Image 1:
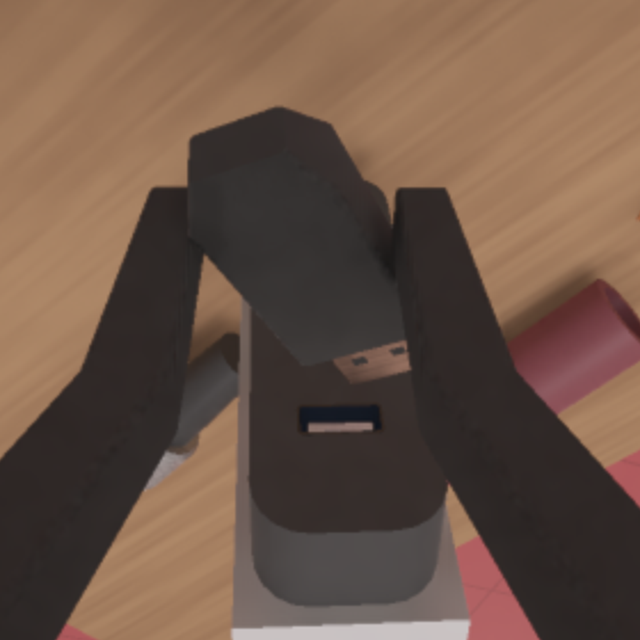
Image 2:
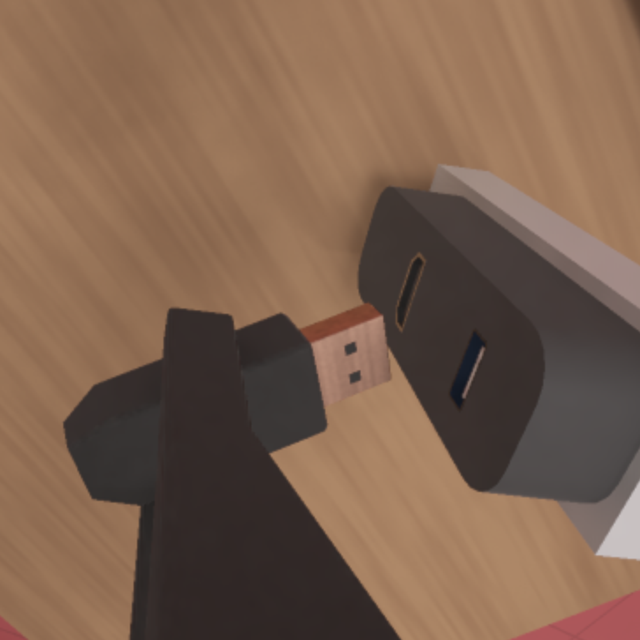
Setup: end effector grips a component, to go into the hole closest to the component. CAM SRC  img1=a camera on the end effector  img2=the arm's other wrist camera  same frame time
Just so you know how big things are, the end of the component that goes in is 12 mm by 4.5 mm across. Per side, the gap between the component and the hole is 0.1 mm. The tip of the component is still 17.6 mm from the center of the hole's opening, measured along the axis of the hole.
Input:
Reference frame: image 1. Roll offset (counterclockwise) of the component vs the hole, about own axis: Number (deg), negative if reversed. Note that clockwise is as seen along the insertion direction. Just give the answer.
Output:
-2

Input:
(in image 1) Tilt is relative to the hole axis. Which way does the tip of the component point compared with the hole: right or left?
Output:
Right

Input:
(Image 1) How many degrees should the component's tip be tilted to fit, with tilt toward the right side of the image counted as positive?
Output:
-21°

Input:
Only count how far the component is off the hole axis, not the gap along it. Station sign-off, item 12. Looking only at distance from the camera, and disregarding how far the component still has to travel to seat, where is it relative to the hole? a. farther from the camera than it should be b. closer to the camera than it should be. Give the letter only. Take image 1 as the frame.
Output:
b

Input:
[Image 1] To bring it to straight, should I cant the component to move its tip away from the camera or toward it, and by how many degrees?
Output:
Tip toward the camera, 18°

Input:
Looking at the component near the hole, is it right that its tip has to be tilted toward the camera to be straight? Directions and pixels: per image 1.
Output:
Yes
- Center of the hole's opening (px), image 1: [340, 418]
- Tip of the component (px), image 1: [390, 360]
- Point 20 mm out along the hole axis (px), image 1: [343, 320]
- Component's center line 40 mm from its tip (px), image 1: [267, 188]
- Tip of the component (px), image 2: [380, 341]
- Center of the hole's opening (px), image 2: [467, 370]
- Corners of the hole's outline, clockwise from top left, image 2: [474, 330], [486, 345], [460, 410], [449, 393]
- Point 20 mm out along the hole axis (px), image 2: [346, 355]
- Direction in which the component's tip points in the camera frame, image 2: [0.93, -0.36, 0.08]
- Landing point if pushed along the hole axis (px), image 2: [494, 355]
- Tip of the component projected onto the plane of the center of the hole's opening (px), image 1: [384, 447]

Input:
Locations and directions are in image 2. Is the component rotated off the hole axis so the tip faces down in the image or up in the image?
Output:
Up

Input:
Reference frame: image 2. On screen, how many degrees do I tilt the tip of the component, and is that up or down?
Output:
28°, down

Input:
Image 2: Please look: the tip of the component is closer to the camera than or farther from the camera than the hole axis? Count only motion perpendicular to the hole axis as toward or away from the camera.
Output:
Closer

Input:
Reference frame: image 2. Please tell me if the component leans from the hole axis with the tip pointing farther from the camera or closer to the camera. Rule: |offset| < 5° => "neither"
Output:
neither

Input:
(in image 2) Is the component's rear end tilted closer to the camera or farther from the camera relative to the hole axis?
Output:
Closer
